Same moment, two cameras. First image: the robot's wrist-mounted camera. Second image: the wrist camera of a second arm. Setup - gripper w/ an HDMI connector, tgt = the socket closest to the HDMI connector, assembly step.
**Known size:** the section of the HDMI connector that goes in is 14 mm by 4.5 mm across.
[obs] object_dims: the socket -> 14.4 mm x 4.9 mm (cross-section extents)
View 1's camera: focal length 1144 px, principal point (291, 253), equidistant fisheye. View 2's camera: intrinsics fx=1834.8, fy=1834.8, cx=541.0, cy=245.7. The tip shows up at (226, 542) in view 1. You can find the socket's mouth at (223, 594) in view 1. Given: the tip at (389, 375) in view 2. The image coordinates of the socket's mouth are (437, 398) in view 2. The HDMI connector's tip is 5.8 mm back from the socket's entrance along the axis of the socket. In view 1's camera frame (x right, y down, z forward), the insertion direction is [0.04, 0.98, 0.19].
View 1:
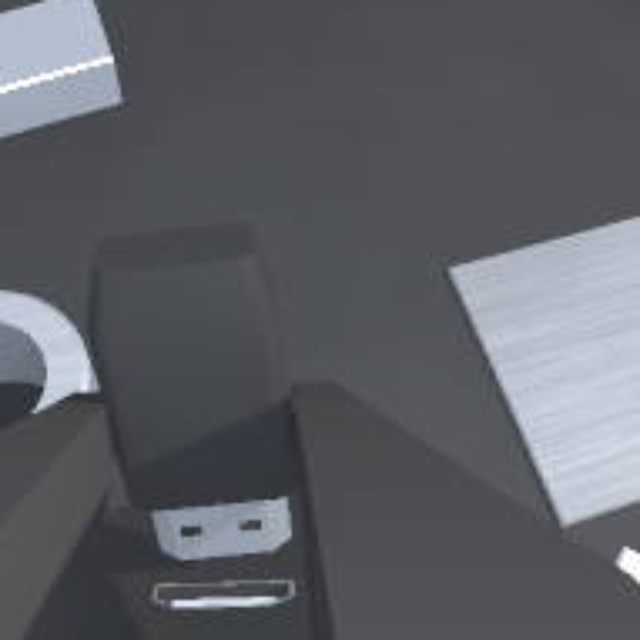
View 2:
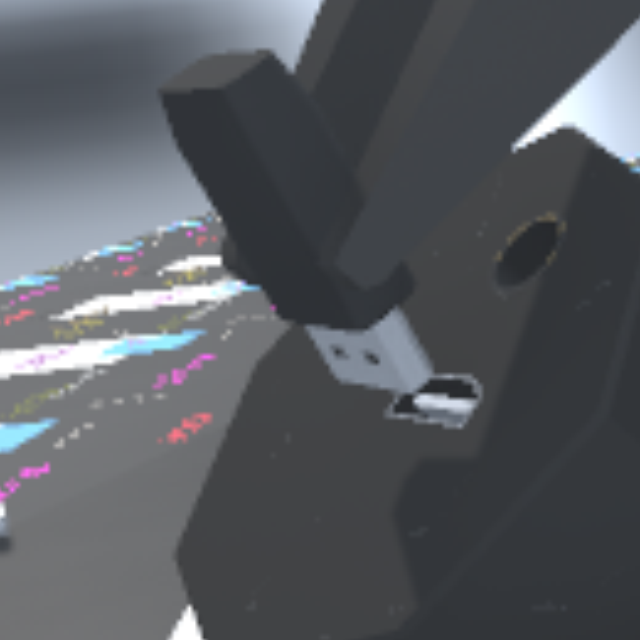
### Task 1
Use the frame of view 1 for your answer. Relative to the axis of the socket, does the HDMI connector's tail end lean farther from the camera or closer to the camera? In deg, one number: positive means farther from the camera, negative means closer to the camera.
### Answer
-18
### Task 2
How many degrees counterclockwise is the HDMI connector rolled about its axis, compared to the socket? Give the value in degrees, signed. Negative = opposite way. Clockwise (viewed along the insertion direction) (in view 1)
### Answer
+1
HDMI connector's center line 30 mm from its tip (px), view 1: (183, 308)
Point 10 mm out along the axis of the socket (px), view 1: (217, 511)
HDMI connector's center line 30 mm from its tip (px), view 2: (247, 128)
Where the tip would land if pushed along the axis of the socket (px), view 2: (428, 406)
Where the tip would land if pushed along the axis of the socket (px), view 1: (229, 589)
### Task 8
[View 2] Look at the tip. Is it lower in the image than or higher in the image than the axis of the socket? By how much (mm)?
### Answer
Lower, 1 mm
